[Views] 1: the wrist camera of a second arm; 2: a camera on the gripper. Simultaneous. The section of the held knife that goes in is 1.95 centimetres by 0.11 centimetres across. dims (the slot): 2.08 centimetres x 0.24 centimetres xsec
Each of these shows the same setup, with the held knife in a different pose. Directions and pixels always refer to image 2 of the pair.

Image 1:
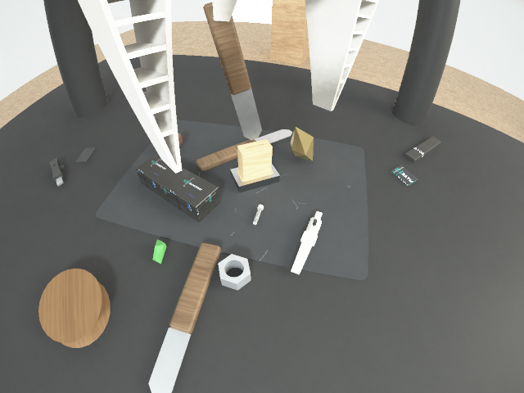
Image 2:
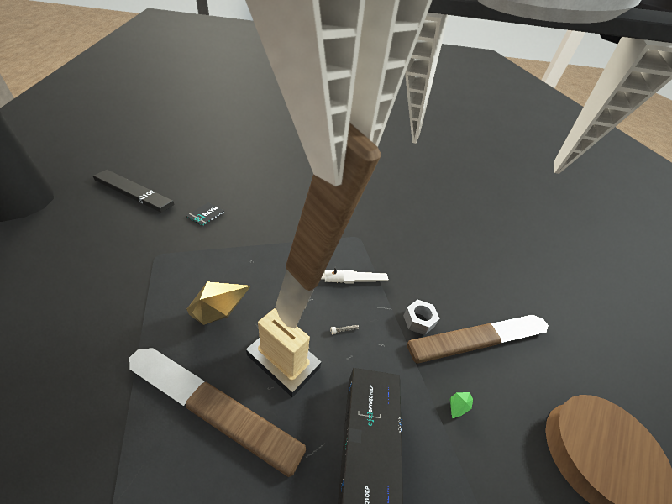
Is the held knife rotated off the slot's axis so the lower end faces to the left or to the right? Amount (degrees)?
9.1° left

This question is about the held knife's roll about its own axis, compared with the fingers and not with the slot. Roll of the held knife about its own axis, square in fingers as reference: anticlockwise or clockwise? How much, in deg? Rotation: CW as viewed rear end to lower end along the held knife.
5.5° anticlockwise

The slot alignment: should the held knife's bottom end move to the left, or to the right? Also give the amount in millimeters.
0.0 mm
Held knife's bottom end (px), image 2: (283, 321)
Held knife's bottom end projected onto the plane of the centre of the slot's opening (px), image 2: (283, 329)
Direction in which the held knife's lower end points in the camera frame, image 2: [-0.30, 0.55, 0.78]

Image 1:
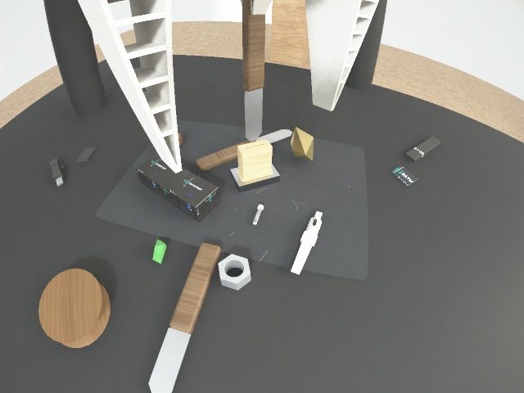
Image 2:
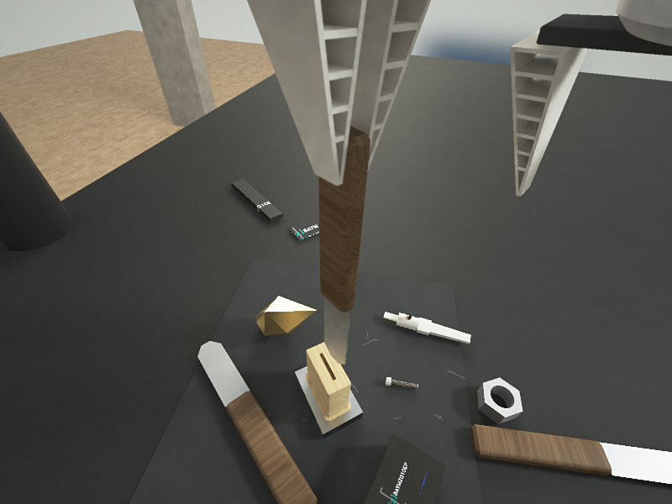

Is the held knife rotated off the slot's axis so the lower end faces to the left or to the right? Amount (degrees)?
0.0°

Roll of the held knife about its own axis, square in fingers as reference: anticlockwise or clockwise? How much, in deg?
0.0°

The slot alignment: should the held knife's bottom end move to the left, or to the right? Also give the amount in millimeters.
4.5 mm left
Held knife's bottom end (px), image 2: (334, 359)
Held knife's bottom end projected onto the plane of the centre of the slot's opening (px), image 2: (334, 367)
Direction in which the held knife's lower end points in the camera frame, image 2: [-0.03, 0.72, 0.69]

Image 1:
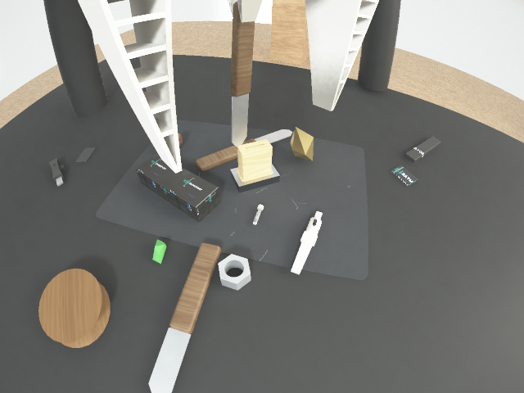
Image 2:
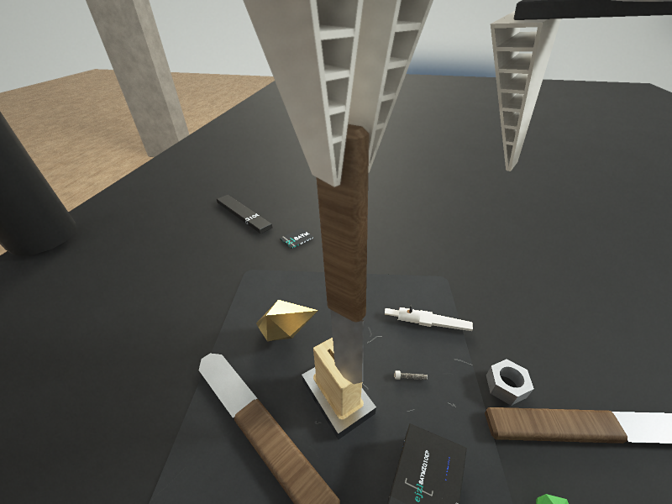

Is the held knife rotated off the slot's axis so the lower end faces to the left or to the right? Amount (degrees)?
2.1° right

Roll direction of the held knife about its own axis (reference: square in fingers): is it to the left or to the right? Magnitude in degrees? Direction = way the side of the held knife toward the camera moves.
11.7° right

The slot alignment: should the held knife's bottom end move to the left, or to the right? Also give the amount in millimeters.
7.3 mm left
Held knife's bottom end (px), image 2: (348, 380)
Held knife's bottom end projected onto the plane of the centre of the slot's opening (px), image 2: (348, 383)
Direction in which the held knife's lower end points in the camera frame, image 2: [0.04, 0.79, 0.61]

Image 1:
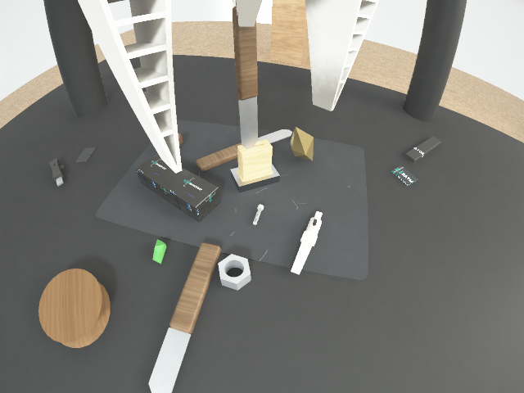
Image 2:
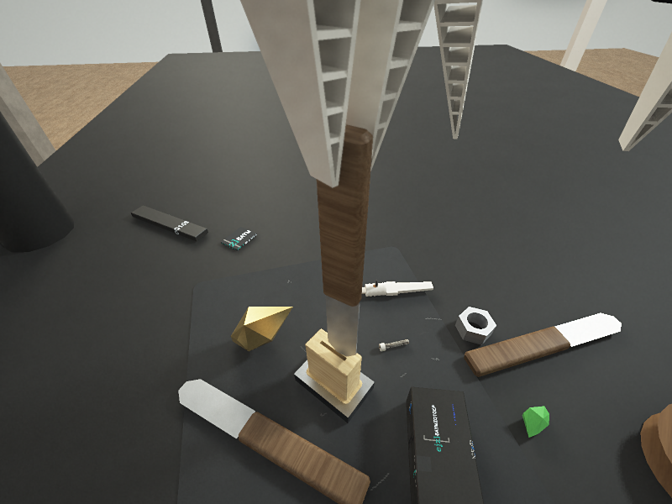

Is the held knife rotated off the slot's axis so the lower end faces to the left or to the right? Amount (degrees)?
0.1° right

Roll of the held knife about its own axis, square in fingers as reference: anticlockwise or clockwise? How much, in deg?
19.7° anticlockwise

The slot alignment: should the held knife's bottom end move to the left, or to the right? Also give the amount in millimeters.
5.7 mm left
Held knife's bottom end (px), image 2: (341, 353)
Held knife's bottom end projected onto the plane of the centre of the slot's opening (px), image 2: (341, 353)
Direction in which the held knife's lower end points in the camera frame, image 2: [0.00, 0.70, 0.71]

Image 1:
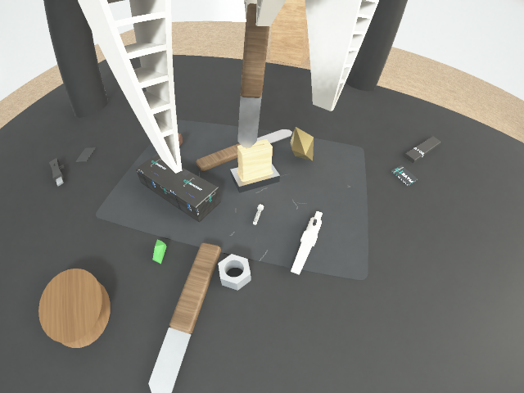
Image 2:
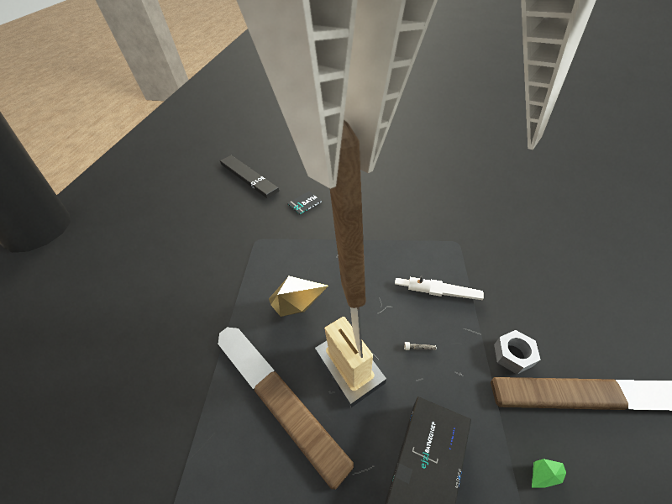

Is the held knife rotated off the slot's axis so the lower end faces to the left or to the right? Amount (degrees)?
1.9° right

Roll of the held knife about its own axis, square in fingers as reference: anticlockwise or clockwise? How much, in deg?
27.8° clockwise

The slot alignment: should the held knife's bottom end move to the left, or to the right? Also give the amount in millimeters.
6.4 mm left
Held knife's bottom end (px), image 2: (358, 350)
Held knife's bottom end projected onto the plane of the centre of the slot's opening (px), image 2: (358, 351)
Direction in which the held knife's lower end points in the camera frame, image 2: [0.08, 0.69, 0.72]
